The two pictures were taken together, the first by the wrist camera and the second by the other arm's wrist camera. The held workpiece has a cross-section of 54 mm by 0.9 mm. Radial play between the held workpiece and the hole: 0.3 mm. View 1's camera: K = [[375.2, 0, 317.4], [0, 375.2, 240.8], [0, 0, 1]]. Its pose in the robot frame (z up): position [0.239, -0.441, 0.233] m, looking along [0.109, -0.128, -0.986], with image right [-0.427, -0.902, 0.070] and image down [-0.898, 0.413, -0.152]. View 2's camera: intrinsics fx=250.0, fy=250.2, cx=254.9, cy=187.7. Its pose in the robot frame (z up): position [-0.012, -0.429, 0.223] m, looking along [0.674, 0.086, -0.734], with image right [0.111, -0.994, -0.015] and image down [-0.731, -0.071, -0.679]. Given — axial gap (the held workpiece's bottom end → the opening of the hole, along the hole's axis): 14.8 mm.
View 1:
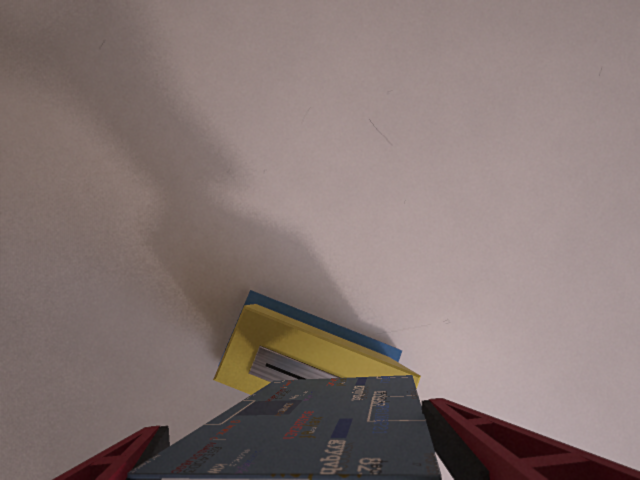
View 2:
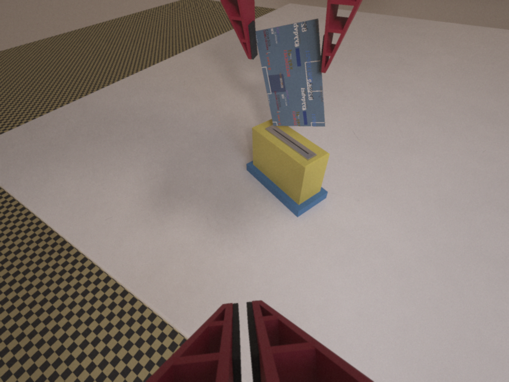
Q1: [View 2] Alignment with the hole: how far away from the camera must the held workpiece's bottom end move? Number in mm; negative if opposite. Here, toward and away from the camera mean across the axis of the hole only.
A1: -4

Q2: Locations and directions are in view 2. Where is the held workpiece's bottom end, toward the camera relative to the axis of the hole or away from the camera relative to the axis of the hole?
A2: Away

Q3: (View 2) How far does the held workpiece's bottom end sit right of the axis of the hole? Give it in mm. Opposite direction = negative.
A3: 7

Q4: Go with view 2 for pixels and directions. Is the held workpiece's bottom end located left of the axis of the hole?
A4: No

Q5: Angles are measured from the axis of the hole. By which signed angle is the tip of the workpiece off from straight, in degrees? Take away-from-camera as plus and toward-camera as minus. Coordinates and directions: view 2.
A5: -7°

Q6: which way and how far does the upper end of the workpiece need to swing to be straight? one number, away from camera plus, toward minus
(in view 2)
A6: -7°

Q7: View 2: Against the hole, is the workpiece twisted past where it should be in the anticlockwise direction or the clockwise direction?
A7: anticlockwise

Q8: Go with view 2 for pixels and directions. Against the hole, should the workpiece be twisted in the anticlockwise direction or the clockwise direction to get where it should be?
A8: clockwise
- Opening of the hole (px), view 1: (325,388)
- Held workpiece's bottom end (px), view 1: (341,378)
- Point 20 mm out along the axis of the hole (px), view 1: (330,401)
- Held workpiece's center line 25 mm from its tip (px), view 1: (330,393)
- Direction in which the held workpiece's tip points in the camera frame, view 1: [0.19, 0.17, 0.97]
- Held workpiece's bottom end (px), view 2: (297,126)
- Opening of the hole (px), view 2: (289,140)
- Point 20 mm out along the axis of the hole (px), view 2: (291,123)
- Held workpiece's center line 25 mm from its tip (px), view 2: (294,101)
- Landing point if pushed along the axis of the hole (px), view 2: (296,138)
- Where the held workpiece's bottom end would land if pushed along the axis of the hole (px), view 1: (336,371)
